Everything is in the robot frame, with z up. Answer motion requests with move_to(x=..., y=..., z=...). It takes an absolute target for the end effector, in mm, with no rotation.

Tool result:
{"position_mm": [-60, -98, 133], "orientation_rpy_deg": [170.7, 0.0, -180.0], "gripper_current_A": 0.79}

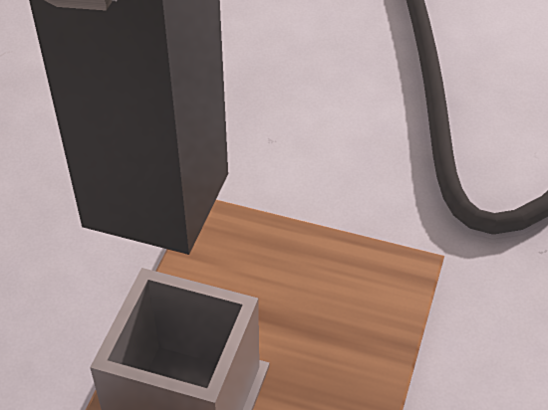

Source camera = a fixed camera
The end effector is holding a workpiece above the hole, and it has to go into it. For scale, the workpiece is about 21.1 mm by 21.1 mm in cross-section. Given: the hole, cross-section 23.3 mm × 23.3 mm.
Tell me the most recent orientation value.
[170.7, 0.0, -180.0]
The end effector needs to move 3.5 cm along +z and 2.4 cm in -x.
move_to(x=-84, y=-98, z=168)
